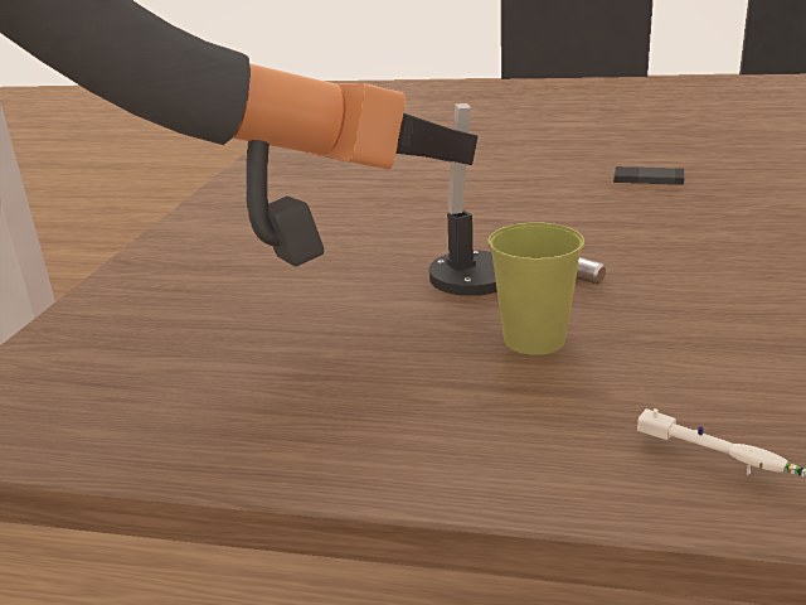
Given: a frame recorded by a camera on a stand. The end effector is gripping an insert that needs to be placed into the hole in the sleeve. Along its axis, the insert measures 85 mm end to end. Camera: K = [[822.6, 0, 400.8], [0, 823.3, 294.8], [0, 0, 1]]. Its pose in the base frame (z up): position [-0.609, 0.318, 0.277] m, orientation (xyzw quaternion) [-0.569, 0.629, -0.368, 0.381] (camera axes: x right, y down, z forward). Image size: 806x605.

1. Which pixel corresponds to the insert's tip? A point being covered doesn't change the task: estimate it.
[454, 210]

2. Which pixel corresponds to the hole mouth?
[459, 214]

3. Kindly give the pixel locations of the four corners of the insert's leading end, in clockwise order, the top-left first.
[447, 208], [458, 207], [462, 212], [451, 214]

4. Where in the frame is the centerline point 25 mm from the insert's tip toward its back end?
[457, 181]

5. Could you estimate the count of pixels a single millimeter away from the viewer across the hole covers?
0.5

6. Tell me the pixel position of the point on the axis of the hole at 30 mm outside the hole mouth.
[458, 176]

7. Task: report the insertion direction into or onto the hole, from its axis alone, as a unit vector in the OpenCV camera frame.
[0.06, 0.90, 0.44]

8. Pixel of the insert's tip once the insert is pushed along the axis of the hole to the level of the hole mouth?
[454, 213]

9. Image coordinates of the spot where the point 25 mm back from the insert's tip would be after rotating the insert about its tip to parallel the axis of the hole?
[453, 179]

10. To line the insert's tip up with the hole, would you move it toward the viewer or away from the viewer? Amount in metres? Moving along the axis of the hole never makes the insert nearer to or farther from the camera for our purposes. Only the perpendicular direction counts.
Hard to tell from this view: probably between 0.0080 m toward and 0.0040 m away. I'd look again from closer, or from another side.

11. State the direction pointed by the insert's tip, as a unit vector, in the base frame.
[0.15, 0.08, -0.99]

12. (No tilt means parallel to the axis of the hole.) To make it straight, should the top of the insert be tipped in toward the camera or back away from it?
It should be tipped 8 degrees back away from the camera.

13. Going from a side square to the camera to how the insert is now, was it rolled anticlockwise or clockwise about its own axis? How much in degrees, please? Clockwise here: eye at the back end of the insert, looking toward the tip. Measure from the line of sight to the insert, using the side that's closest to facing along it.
Can't tell exactly from this view: probably between 4 degrees anticlockwise and 54 degrees anticlockwise. I'd look again from closer, or from another side.

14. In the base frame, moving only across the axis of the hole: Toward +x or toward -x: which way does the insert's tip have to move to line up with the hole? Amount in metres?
Can't tell exactly from this view: probably between 0.0070 m -x and 0.0040 m +x. A closer look or another angle would help.

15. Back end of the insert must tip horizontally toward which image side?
Left

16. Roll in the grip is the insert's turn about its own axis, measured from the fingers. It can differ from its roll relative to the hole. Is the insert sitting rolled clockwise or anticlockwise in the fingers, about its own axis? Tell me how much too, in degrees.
Hard to tell from this view: probably between 38 degrees clockwise and 12 degrees anticlockwise. I'd look again from closer, or from another side.

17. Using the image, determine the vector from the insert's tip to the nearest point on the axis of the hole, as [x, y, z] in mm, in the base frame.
[-2.3, -3.5, 0.0]

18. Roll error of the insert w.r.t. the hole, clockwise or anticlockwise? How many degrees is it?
Hard to tell from this view: somewhere between 51 degrees clockwise and 1 degree clockwise. A closer look or another angle would help.

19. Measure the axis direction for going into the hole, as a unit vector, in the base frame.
[0.00, 0.00, -1.00]
